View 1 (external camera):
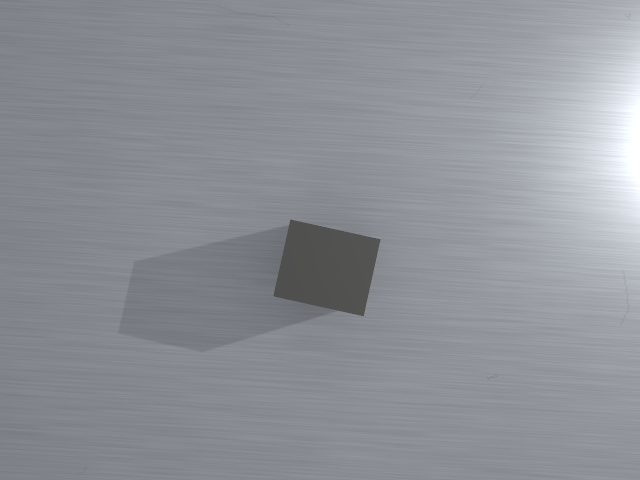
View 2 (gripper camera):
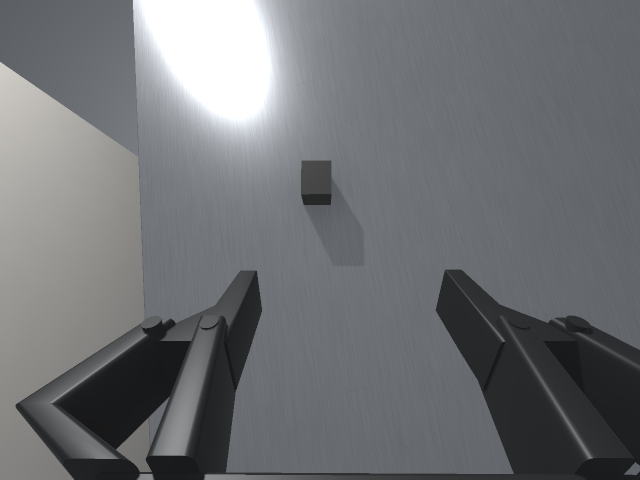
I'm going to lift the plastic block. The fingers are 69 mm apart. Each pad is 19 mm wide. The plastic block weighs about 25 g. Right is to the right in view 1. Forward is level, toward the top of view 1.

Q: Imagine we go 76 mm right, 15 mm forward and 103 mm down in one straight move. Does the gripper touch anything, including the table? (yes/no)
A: no
